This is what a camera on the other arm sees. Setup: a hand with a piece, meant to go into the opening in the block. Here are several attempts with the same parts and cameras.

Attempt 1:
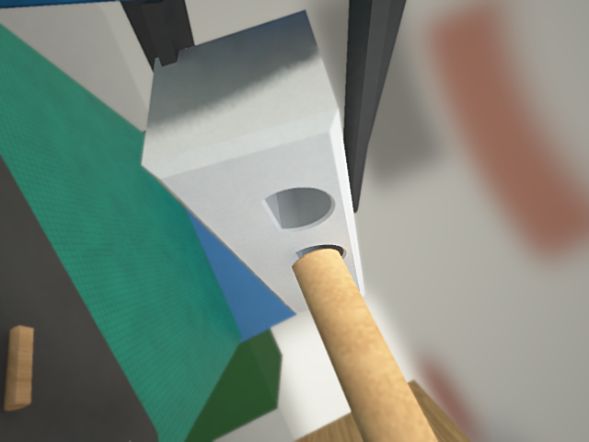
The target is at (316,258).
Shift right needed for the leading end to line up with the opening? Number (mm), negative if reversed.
1
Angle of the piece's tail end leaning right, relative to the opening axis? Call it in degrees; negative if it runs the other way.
12
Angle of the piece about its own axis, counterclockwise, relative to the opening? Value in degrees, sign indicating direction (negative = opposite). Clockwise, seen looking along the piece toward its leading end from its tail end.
10
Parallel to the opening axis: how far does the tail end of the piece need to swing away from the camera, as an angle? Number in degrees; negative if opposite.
3
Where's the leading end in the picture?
(313,263)
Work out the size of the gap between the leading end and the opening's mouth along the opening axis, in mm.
2 mm

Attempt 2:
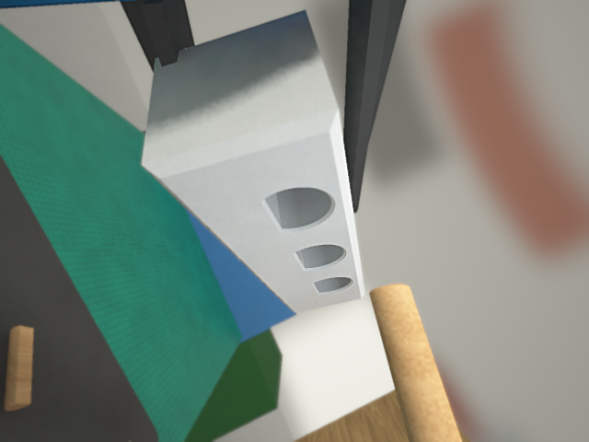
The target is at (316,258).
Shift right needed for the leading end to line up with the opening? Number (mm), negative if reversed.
-18
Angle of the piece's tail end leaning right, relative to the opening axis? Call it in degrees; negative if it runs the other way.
-1
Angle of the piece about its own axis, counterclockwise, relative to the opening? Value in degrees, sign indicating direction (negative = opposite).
13
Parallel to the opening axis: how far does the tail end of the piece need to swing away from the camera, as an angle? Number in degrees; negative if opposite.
0
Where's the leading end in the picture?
(385,291)
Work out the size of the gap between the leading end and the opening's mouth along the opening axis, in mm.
6 mm

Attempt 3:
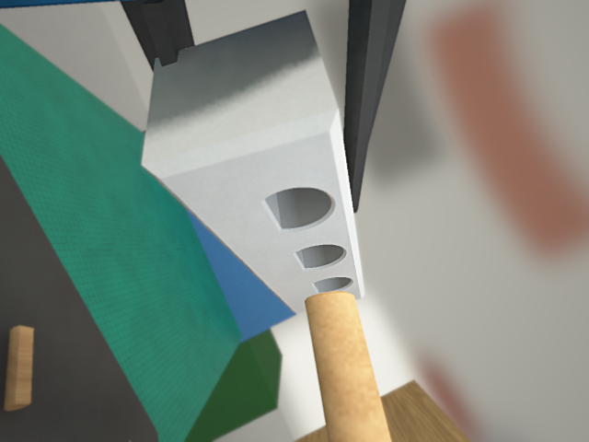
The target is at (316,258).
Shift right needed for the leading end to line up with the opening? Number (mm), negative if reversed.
0
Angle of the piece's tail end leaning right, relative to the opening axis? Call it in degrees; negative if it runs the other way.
0
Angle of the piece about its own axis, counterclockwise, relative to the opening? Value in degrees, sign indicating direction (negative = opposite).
0
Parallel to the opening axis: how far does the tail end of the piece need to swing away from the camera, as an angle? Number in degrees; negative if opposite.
0
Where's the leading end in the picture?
(325,300)
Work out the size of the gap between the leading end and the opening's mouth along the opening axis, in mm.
12 mm

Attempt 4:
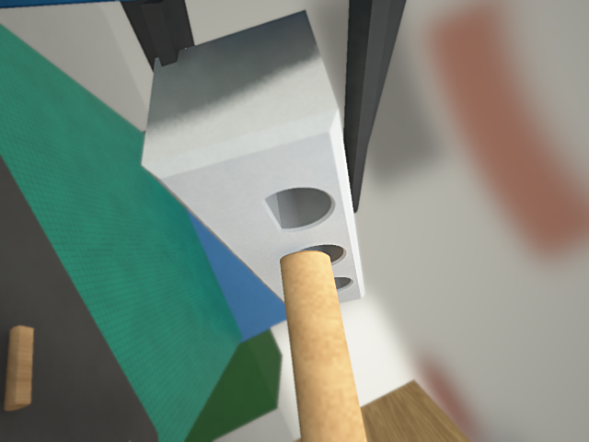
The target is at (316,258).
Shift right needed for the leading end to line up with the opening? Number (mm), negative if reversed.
4
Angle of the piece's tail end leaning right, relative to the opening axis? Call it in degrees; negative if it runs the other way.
-1
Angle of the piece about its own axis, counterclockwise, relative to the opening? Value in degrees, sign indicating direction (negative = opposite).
4
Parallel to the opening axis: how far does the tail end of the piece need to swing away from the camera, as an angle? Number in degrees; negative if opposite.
-2
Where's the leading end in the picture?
(301,260)
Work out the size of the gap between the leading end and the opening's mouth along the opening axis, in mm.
1 mm

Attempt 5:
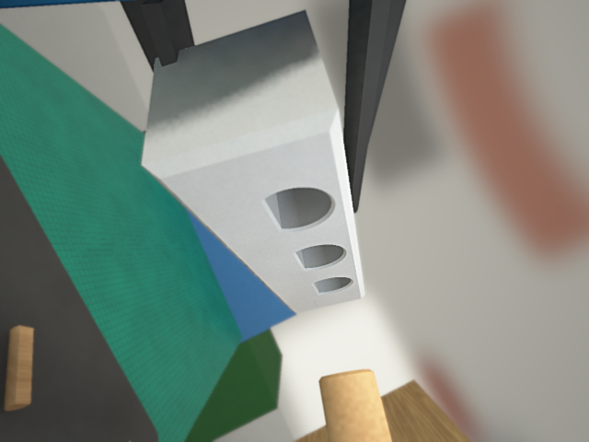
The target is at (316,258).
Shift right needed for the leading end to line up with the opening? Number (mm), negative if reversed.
0
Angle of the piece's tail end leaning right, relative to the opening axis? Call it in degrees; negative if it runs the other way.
0
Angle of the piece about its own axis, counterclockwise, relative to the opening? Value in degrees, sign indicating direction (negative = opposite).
0
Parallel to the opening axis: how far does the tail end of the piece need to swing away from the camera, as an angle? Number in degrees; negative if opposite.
0
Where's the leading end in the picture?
(340,374)
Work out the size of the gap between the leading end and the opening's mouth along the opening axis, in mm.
30 mm

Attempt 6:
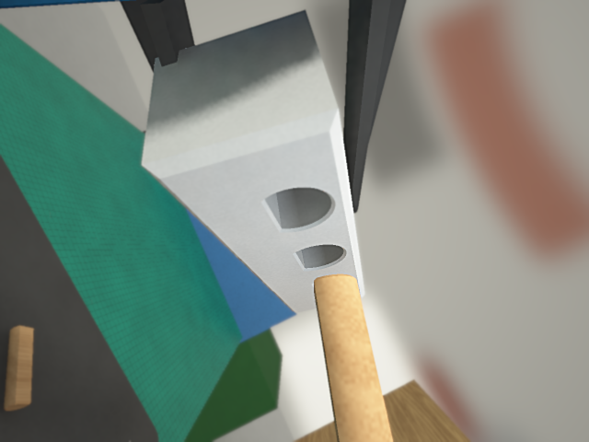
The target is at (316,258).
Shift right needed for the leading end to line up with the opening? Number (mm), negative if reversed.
-2
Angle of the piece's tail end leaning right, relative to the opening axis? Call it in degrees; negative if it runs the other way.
-2
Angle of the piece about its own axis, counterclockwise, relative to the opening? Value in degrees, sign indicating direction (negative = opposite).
-10
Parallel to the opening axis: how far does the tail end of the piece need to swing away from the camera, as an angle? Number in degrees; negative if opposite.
-2
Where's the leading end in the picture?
(328,282)
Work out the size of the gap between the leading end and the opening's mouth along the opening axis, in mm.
6 mm

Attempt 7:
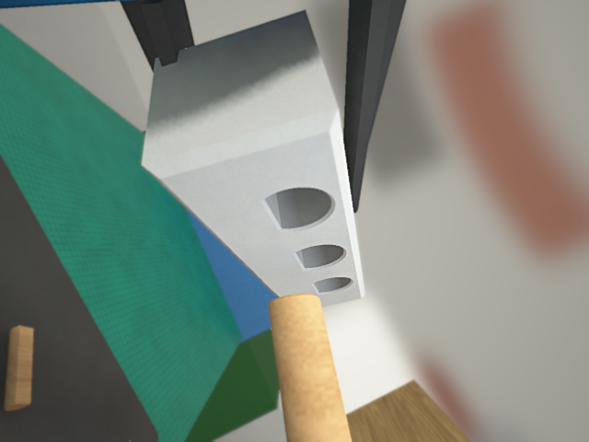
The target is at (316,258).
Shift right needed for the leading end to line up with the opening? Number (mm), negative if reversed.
9
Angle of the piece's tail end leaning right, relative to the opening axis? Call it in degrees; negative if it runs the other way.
2
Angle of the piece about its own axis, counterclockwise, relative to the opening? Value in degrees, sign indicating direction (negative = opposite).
3
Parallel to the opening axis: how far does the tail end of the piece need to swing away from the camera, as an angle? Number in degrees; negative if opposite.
-1
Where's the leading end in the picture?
(291,302)
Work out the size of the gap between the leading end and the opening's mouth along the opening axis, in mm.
10 mm

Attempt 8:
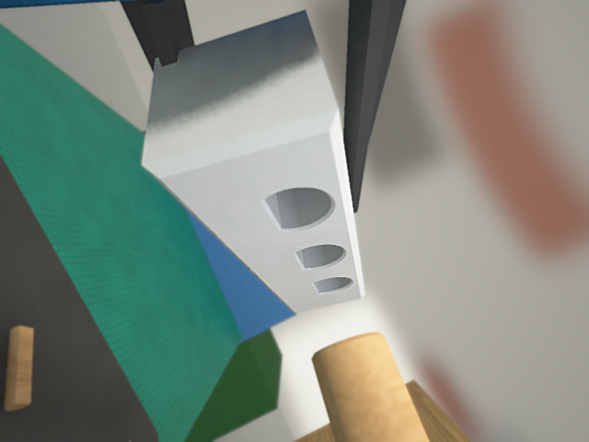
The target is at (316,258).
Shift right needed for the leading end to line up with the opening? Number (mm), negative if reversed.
-2
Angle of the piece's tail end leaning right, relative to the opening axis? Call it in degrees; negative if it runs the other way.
8
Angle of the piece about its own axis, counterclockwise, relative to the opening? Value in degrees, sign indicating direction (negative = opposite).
23
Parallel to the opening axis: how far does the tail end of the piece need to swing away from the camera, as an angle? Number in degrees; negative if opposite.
1
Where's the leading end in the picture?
(345,345)
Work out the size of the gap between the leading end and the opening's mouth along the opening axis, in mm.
26 mm
